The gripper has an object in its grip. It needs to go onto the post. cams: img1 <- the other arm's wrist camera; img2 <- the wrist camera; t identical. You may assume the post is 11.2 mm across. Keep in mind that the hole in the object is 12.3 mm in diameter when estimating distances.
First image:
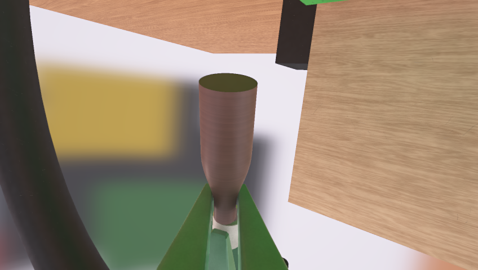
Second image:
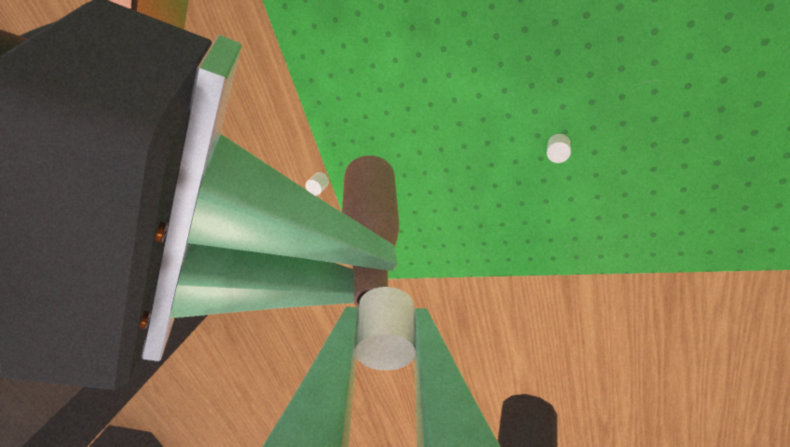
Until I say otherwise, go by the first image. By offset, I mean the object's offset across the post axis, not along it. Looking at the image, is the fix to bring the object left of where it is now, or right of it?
The fix is to bring it left.

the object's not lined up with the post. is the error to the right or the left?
to the right

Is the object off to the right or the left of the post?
It's off to the right.

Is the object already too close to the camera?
No

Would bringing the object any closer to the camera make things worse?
No

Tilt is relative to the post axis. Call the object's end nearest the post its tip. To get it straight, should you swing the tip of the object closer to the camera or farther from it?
closer

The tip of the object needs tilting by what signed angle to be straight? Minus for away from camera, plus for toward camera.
+3°

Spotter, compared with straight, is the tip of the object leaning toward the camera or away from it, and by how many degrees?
Away from the camera, 3°
